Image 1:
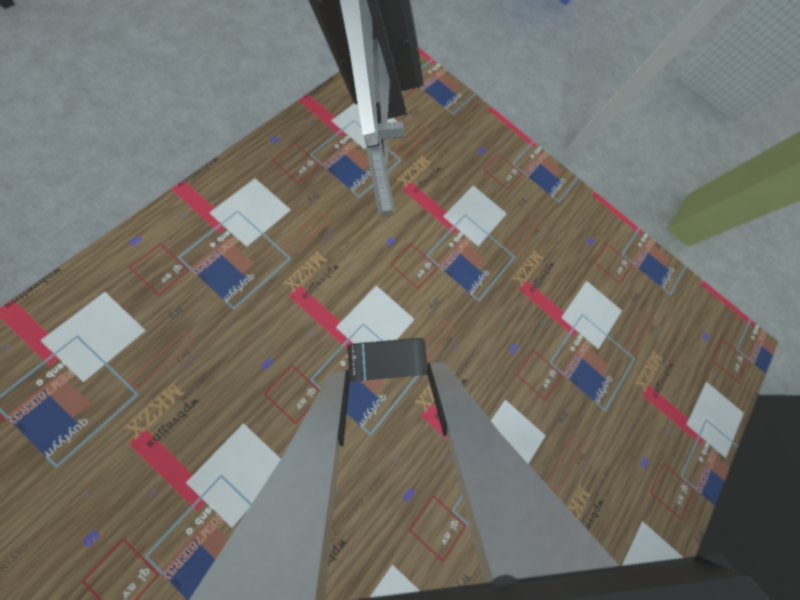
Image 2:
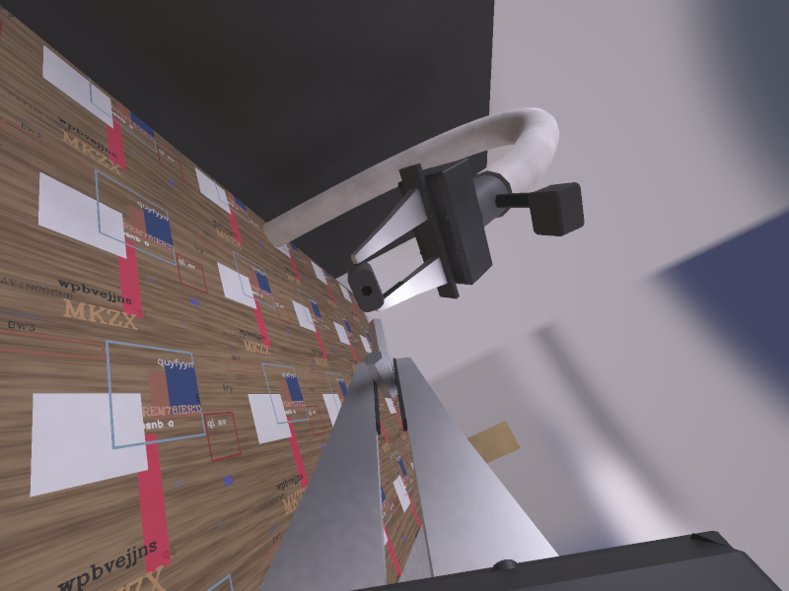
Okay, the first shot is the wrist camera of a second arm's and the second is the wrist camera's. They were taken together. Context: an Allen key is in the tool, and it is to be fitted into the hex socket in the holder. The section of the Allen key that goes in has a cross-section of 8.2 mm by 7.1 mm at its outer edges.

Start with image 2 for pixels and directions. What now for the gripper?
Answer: Tilt the Allen key's back end 5.5 deg toward the camera, pivoting on its leading end. Shift the Allen key 2 mm left and 5 mm away from the camera. Then push it straight in.
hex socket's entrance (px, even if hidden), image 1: (386, 342)
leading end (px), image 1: (386, 214)
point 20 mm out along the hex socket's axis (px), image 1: (383, 299)
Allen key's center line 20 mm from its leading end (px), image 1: (380, 178)
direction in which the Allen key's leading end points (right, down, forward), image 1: [0.18, 0.96, -0.23]
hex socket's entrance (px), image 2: (366, 290)
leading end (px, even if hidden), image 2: (375, 323)
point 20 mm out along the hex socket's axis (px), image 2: (368, 301)
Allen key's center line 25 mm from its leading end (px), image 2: (381, 351)
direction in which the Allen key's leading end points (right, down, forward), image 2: [-0.16, -0.47, 0.87]
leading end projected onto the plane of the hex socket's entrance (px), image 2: (367, 283)
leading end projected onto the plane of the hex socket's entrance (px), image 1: (397, 340)
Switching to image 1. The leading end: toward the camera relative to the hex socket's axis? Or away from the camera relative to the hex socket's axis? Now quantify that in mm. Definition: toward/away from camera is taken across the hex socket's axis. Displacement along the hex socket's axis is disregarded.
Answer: 2 mm toward
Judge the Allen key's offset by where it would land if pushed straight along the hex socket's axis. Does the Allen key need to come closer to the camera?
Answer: No.
